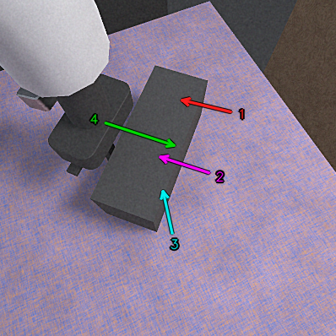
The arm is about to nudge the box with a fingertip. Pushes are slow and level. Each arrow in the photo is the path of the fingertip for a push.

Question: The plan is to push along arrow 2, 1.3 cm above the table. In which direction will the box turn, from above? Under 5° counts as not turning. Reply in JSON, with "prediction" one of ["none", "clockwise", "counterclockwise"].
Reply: {"prediction": "none"}
